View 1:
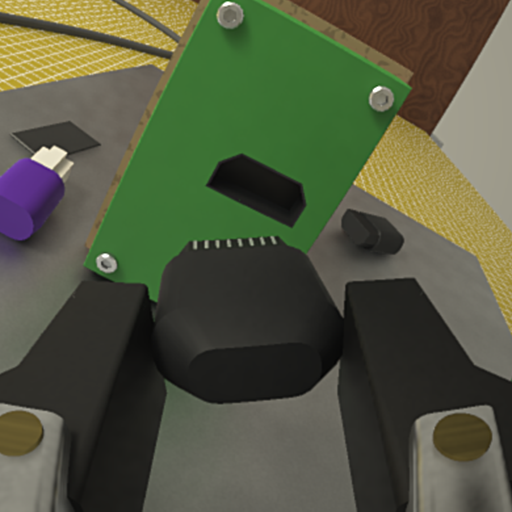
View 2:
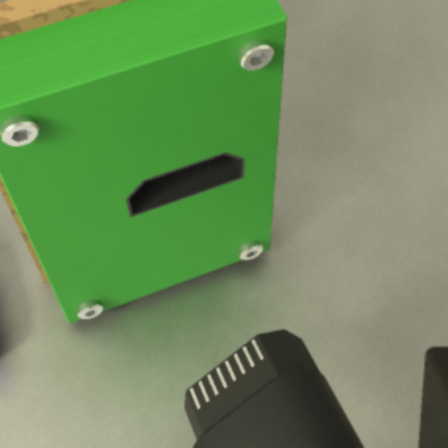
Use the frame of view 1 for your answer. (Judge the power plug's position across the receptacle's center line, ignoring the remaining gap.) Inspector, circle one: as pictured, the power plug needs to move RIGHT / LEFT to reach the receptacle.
Right
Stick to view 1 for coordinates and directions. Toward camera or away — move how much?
0.9 mm away from the camera.
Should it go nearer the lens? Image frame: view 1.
No
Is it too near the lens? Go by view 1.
Yes
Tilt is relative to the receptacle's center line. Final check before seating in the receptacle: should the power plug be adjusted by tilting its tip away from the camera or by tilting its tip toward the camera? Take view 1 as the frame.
It should be adjusted by tilting its tip 10° toward the camera.
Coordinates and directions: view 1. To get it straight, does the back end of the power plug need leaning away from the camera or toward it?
Away from the camera
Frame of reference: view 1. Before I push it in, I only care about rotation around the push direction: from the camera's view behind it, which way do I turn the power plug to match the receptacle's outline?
Clockwise
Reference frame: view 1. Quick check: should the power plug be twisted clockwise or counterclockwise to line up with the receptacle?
clockwise
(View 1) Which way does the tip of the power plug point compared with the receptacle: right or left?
Left
